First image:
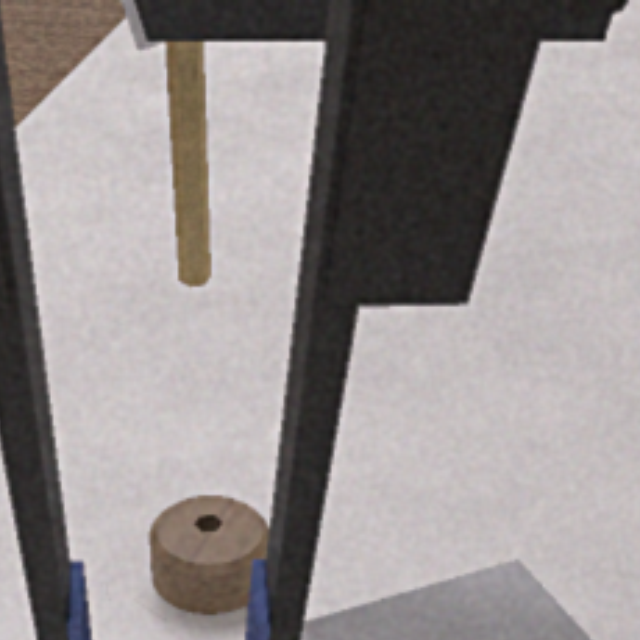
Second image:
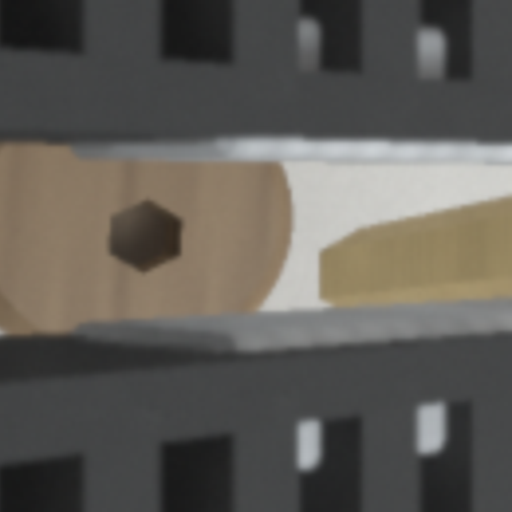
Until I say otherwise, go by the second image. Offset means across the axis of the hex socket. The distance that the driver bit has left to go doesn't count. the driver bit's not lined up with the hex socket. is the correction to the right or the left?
to the left

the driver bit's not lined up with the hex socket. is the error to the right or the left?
to the right

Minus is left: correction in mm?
-3.7 mm

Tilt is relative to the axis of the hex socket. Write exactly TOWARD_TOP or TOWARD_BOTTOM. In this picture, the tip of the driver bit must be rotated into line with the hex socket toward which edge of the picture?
TOWARD_TOP

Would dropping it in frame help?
No

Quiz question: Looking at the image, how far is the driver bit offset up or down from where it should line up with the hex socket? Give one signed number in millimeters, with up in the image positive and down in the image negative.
-1.7 mm

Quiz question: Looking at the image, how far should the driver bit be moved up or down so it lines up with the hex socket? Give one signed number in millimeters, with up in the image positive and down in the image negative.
+1.7 mm
